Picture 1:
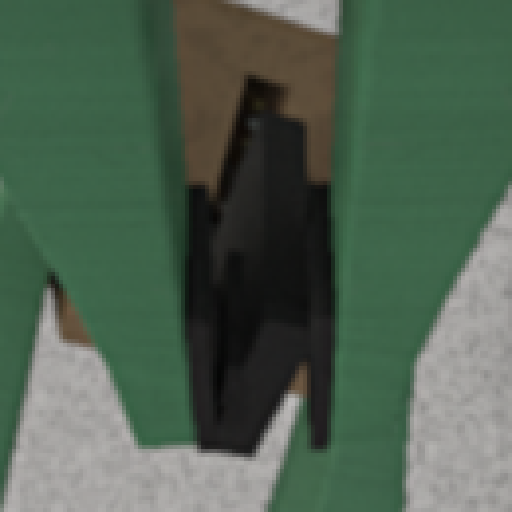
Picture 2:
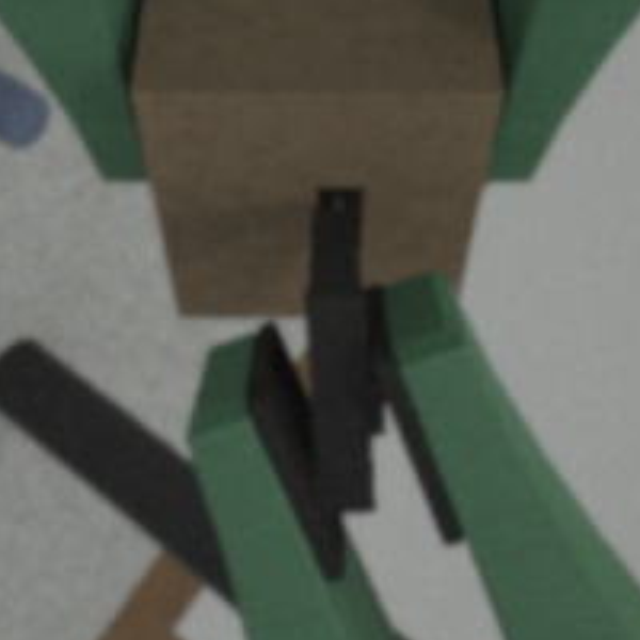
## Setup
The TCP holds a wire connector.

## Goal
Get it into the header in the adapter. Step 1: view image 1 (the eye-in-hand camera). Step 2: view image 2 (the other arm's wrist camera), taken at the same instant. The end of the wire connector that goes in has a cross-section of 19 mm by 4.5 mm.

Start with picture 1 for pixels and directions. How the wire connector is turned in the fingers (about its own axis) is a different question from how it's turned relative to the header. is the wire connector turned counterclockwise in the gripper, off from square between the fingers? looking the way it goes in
no
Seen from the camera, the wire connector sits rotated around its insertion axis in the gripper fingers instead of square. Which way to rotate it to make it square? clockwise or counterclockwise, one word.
counterclockwise
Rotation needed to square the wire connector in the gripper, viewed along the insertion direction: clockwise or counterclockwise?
Counterclockwise
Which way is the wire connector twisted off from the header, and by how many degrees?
Counterclockwise, 4°
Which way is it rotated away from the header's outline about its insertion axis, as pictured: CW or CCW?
CCW
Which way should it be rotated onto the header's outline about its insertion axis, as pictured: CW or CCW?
CW
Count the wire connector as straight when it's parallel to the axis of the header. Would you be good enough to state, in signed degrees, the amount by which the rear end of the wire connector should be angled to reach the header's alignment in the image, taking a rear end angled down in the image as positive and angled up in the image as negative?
-33°
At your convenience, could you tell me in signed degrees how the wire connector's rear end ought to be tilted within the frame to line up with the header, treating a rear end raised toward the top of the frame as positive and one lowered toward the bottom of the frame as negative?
+33°
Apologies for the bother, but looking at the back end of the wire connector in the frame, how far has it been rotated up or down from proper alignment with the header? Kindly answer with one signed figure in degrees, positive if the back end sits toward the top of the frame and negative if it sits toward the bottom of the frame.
-33°
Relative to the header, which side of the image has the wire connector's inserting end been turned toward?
Right
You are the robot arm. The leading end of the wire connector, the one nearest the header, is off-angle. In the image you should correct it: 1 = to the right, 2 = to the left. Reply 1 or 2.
2
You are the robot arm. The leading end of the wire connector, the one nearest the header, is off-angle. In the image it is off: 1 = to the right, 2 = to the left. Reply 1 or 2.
1
